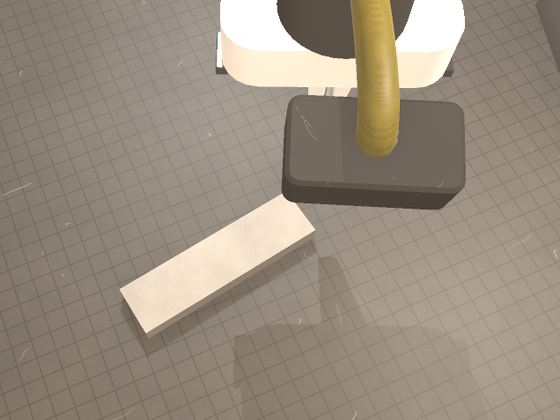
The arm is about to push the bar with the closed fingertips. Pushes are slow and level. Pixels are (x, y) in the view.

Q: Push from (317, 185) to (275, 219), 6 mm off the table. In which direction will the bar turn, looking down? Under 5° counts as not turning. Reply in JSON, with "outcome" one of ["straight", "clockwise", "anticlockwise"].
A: {"outcome": "straight"}

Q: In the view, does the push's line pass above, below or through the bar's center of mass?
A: Through it

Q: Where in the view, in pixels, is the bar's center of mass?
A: (219, 262)

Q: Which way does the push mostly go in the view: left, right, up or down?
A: left
